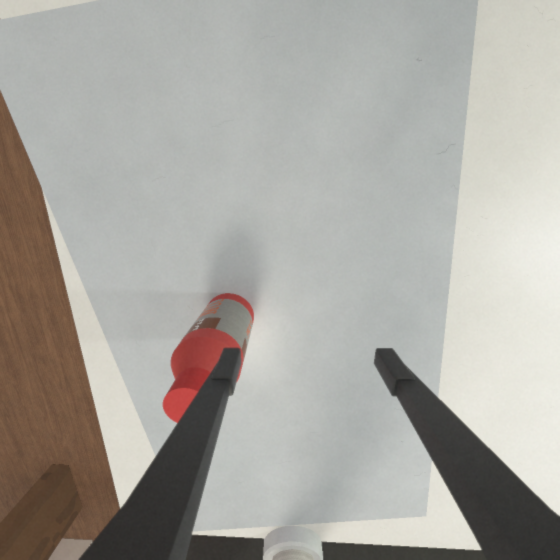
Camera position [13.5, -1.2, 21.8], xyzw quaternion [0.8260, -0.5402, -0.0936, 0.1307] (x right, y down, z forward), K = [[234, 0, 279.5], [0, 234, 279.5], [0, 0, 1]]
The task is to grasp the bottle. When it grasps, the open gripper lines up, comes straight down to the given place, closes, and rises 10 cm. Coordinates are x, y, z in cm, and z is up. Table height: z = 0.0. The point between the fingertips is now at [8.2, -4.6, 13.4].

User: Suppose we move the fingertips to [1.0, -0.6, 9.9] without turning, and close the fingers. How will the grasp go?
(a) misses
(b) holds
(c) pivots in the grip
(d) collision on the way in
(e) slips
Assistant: b

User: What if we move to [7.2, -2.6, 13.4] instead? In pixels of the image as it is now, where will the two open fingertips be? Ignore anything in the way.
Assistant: [187, 357] and [318, 357]

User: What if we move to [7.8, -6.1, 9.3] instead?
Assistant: [272, 327] and [366, 327]

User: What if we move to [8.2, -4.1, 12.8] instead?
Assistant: [231, 343] and [358, 343]

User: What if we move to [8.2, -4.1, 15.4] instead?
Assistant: [216, 386] and [381, 386]
